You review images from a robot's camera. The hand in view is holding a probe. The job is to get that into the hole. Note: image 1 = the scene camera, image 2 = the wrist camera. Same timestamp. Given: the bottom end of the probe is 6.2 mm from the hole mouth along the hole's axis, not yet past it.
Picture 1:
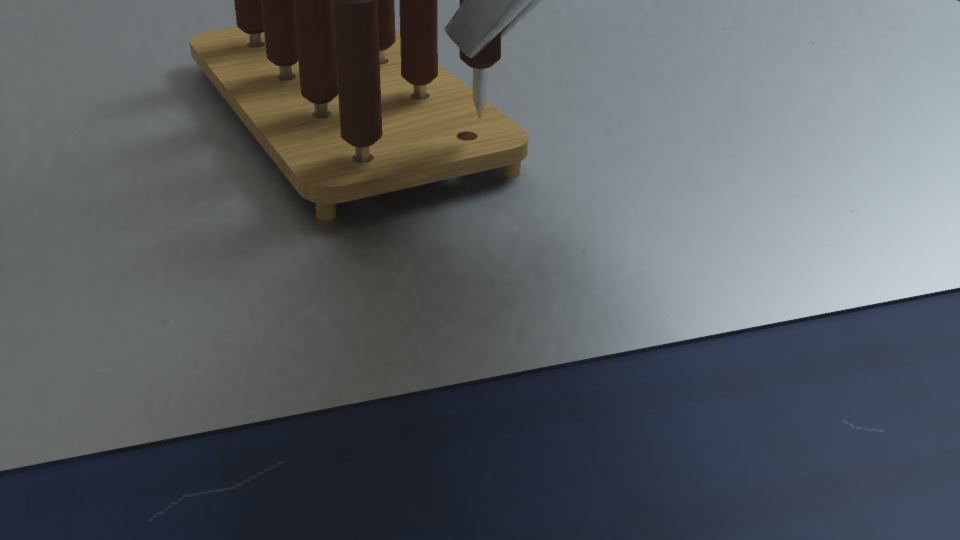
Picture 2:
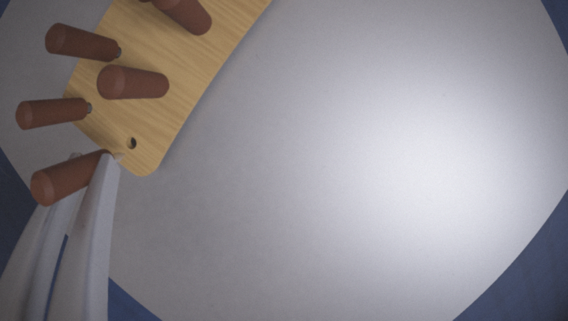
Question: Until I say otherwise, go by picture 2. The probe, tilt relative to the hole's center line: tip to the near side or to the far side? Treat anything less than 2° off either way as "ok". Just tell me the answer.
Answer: ok

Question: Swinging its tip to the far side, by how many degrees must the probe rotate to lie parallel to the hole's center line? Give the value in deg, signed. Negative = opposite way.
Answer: -1
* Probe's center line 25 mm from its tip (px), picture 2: (93, 166)
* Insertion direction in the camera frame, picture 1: [-0.02, 0.84, 0.54]
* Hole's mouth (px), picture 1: (467, 136)
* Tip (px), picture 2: (125, 154)
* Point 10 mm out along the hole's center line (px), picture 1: (467, 101)
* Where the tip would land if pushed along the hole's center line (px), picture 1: (479, 139)
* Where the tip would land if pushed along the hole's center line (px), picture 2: (131, 151)

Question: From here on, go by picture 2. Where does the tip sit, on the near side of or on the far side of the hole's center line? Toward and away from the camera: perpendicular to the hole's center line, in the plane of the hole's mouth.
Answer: Far side

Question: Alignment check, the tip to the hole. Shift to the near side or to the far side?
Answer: Near side
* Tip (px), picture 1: (479, 118)
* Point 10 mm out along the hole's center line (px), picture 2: (120, 146)

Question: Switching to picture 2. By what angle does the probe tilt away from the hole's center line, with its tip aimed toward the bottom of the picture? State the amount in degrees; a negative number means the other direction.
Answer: 1

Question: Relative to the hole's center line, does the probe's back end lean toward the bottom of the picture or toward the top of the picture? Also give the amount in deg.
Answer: 1° up
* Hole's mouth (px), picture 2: (131, 143)
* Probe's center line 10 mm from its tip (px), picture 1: (480, 82)

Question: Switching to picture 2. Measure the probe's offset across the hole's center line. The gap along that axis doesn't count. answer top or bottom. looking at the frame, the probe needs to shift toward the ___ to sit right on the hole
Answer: top

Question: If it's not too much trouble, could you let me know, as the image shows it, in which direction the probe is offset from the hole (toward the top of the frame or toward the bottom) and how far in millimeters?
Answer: Toward the bottom of the frame, 3.7 mm

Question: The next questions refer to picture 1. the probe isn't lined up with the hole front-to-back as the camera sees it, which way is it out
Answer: forward, toward the camera

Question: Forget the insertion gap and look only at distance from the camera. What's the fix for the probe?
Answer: Move it away from the camera.
